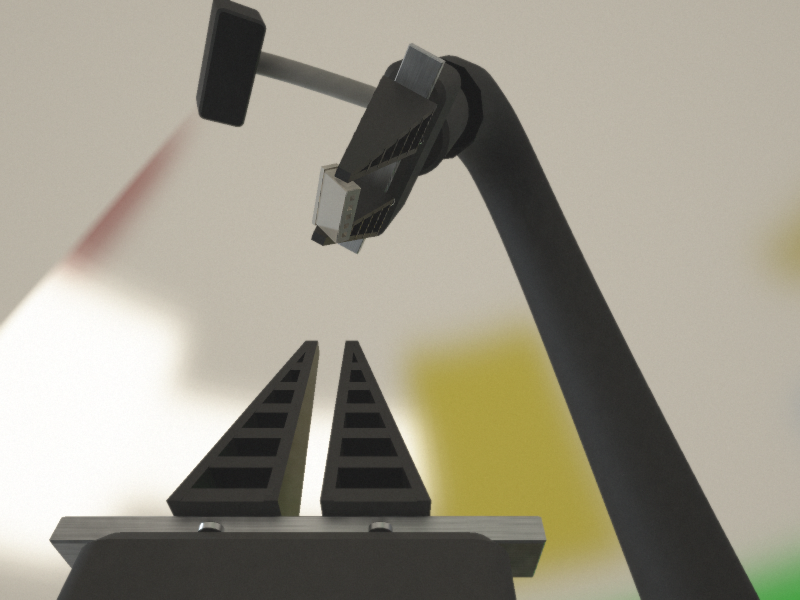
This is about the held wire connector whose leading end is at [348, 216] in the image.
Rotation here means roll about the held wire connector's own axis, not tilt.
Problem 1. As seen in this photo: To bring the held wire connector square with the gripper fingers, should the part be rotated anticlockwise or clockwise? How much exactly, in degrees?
10° clockwise

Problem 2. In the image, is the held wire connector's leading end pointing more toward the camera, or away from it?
toward

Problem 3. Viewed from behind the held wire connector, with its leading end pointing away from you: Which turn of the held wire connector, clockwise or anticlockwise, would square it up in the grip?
anticlockwise

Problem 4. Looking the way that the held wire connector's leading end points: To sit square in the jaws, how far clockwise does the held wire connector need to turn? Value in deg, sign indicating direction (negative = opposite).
-10
